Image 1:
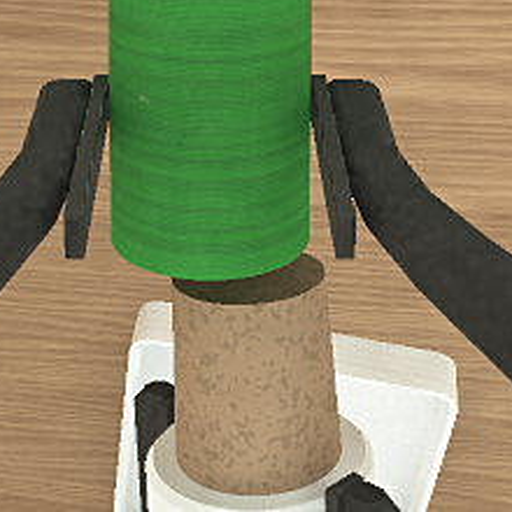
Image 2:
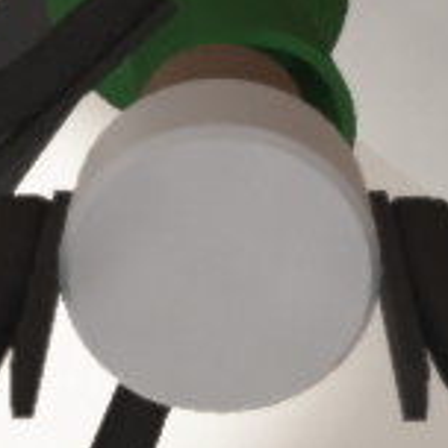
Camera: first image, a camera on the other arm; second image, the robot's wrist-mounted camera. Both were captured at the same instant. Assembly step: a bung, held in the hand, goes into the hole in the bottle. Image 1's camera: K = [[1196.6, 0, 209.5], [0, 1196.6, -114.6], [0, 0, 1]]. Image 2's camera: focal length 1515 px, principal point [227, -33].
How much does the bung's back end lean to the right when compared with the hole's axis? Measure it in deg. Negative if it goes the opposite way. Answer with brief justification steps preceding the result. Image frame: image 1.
Tip at [248, 273]
30 mm back along its center line: [261, 500]
If it were straight, that would be at [247, 488]
The difference has a component of 14.3 px to the right
At about 7.69 px/mm, that's 14.3 / 7.69 = 1.9 mm
Its back end leans asin(1.9 / 30) = 4° that way, so its tip points to the left
Answer: 4
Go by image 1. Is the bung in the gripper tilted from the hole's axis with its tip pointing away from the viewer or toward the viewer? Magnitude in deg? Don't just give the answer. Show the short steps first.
Tip at [248, 273]
30 mm back along its center line: [261, 500]
If it were straight, that would be at [247, 488]
The difference has a component of 13.8 px toward the viewer
At about 5.02 px/mm, that's 13.8 / 5.02 = 2.7 mm
Its back end leans asin(2.7 / 30) = 5° that way, so its tip points away from the viewer
Answer: 5 degrees away
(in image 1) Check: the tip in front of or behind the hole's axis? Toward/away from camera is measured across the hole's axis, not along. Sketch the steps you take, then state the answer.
Image 1: tip at [248, 273], hole at [209, 233]
Image 2: tip at [220, 125], hole at [250, 132]
Let g be the gap along the axis, d the offset away from image 1's camera, and s the offset to the right in image 1
s ≈ 4.9 mm
In image 1 it looks 4.9 mm out along the axis: 0.91 g - 0.42 d + 0.01 s = 4.9
In image 2 it looks -2.9 mm across the axis (right is positive): 0.91 d - 0.41 s = -2.9
Solving: g = 4.9 mm, d = -1.0 mm
Answer: In front
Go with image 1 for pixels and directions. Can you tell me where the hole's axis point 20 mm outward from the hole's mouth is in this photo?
[209, 378]
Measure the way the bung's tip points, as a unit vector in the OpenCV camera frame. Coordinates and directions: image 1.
[-0.06, -1.00, -0.06]
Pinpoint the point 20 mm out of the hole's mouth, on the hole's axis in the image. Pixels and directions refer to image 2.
[274, 202]
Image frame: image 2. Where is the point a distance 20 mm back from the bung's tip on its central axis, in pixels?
[220, 200]
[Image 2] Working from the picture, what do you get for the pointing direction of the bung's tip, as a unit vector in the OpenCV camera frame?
[0.00, -0.28, 0.96]
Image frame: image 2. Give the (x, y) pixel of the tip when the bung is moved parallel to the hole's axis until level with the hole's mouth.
[216, 110]
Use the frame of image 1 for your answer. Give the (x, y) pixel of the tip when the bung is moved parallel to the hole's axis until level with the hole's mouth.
[248, 236]
